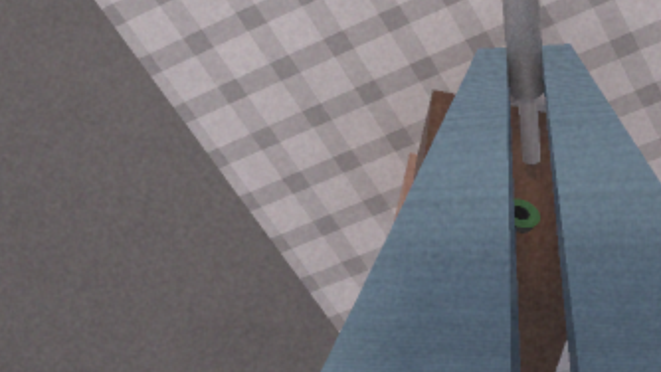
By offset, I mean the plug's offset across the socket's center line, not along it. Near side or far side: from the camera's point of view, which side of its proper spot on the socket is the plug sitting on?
Far side

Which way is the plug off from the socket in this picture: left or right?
left

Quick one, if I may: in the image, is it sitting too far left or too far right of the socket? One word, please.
left

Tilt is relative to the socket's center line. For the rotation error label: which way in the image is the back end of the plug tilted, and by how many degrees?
Left, 16°

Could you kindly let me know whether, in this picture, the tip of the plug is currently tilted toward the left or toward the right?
The tip is tilted toward the right.
